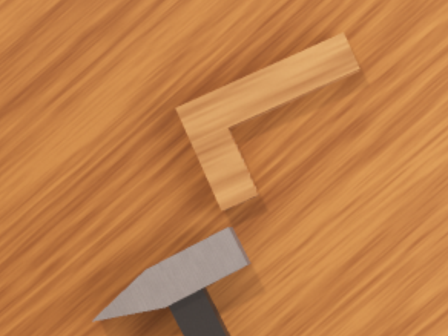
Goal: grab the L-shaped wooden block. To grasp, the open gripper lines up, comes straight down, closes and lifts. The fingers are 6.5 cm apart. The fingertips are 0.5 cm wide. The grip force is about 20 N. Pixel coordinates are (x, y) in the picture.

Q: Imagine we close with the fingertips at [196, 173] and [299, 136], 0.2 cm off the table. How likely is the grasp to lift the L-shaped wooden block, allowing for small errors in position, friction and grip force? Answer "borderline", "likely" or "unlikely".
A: likely
